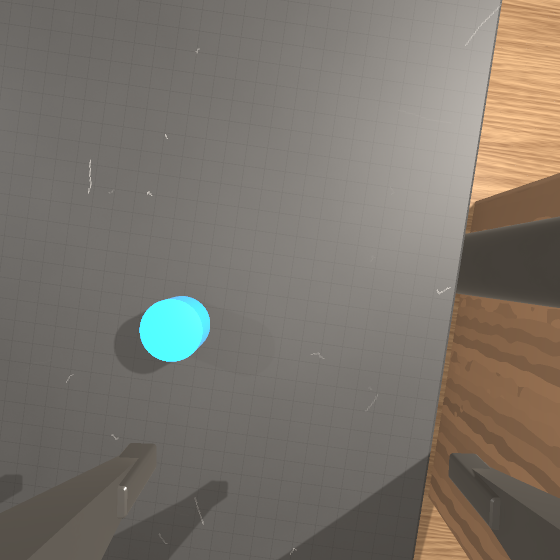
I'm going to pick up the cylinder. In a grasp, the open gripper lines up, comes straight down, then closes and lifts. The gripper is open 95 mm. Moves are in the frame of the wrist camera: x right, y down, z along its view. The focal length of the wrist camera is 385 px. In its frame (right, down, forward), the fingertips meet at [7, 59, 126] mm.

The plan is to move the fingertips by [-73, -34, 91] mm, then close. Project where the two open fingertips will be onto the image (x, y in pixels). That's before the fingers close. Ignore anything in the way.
[77, 322] and [247, 327]

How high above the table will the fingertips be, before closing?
11 mm

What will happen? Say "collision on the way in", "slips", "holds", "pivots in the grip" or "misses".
holds
